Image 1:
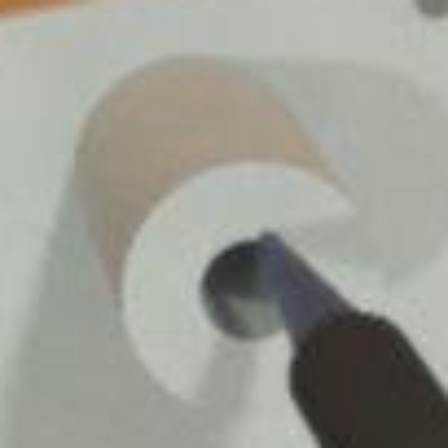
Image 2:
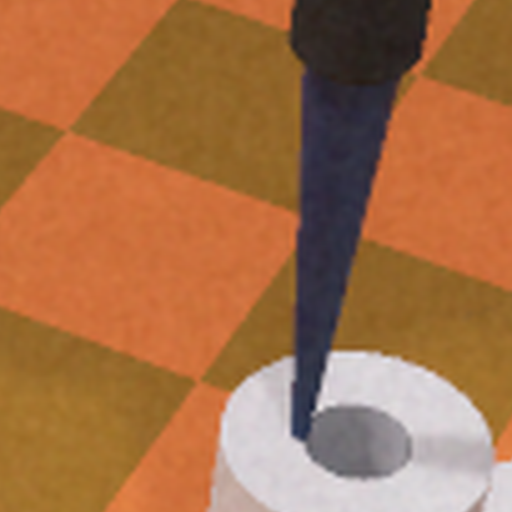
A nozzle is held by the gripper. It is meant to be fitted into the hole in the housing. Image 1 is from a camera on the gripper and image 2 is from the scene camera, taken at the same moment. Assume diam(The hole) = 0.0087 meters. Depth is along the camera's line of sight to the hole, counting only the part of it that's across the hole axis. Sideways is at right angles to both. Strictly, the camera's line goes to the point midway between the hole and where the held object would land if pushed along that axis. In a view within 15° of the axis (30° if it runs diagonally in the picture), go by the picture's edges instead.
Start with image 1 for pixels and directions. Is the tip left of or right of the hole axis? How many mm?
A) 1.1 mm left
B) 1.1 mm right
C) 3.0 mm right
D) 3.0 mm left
C
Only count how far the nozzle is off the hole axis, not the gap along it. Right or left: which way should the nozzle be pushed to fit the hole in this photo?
It should be pushed to the left.
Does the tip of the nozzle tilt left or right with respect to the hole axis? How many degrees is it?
Left, 1°
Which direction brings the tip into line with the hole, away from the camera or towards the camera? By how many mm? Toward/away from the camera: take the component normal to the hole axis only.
Away, 3.4 mm
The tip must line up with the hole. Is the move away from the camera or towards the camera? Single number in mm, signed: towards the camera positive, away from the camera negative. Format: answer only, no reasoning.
-3.4
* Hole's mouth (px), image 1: [253, 290]
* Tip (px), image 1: [267, 238]
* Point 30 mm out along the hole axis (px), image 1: [313, 406]
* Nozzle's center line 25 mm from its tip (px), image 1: [322, 326]
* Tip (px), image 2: [299, 434]
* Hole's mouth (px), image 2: [357, 442]
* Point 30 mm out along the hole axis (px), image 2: [413, 135]
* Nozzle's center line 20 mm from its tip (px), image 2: [328, 233]
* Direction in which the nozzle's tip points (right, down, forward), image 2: [-0.04, 0.69, 0.72]
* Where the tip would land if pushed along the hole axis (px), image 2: [299, 435]
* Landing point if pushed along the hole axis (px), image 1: [267, 237]
